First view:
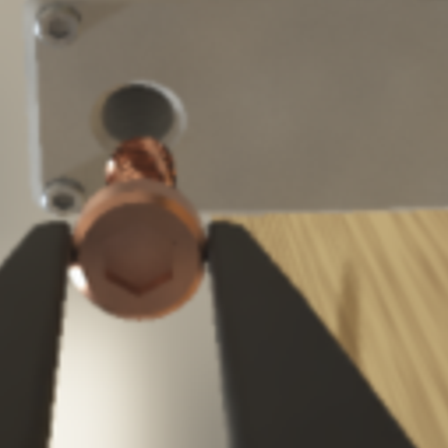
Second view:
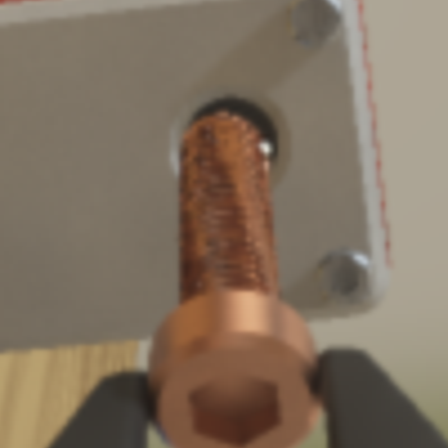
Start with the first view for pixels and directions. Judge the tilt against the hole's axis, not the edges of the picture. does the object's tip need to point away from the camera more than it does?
no
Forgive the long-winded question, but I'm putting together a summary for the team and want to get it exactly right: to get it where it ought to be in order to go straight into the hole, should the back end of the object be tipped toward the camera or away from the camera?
Away
